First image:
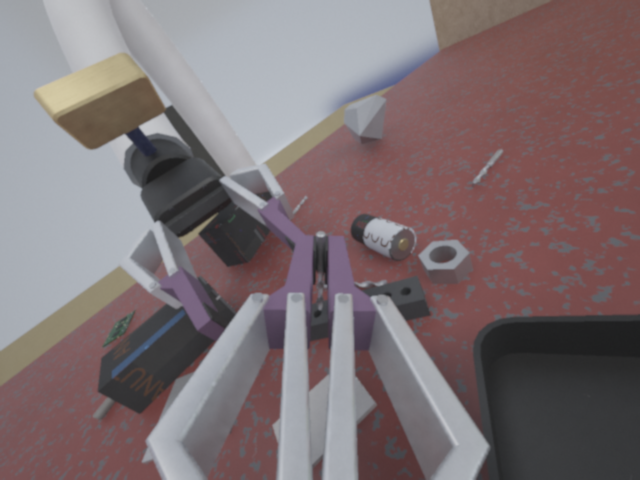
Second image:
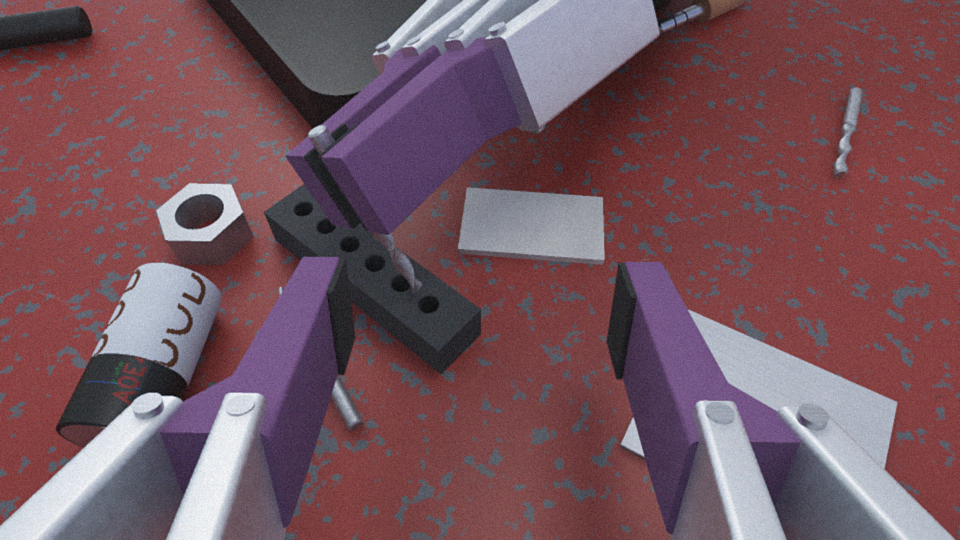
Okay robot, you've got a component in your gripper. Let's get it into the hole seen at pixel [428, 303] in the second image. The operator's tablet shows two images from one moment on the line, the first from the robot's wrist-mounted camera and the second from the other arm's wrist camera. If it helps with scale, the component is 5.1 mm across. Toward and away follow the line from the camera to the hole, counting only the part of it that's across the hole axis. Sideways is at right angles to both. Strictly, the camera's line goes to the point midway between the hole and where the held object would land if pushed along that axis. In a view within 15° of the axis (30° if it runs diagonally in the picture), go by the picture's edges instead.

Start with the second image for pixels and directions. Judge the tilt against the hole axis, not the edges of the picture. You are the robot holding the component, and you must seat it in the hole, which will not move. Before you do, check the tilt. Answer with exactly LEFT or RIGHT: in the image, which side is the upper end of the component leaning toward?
LEFT

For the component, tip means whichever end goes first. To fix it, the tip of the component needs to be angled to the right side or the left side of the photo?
It needs to be angled to the left side.

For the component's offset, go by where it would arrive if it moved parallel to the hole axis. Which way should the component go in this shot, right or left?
It should go right.

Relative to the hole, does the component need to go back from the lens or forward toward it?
Forward toward the lens, 3.0 mm.

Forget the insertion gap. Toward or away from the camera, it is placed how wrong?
Too far away from the camera

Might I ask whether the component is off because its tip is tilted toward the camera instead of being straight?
Yes

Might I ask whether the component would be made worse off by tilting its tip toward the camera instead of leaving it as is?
Yes

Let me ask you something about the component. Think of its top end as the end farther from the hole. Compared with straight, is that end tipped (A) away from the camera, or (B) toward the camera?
A
